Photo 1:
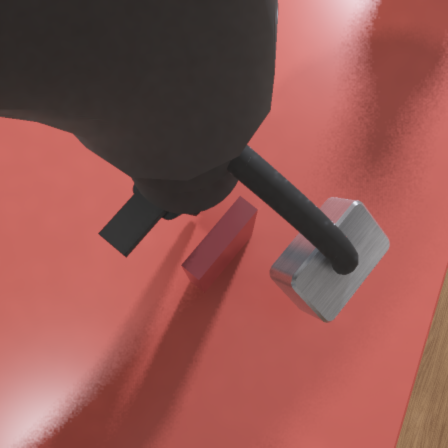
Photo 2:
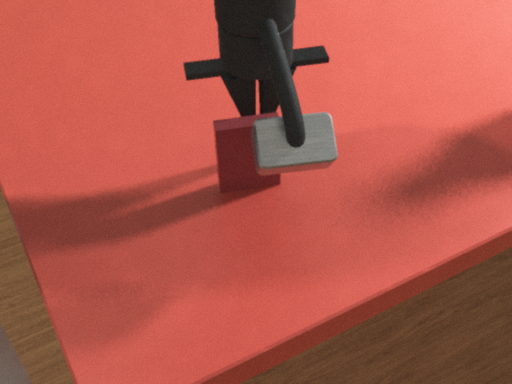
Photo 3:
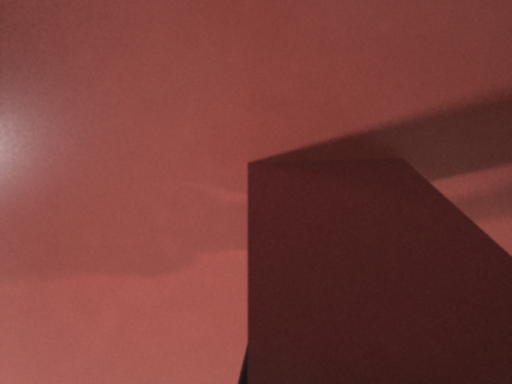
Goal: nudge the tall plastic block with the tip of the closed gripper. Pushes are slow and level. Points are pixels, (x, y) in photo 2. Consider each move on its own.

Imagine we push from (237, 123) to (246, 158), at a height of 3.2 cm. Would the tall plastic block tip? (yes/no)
yes

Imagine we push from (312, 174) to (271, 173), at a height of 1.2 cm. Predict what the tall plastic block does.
It slides along with almost no turn.

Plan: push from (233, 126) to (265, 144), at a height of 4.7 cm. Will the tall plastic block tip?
Yes.

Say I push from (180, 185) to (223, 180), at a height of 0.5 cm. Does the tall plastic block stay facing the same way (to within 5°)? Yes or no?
Yes

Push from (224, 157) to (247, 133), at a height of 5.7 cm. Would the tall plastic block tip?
Yes

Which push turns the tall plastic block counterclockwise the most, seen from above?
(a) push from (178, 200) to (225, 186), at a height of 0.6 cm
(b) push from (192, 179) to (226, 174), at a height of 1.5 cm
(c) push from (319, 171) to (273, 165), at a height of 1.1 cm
(c)
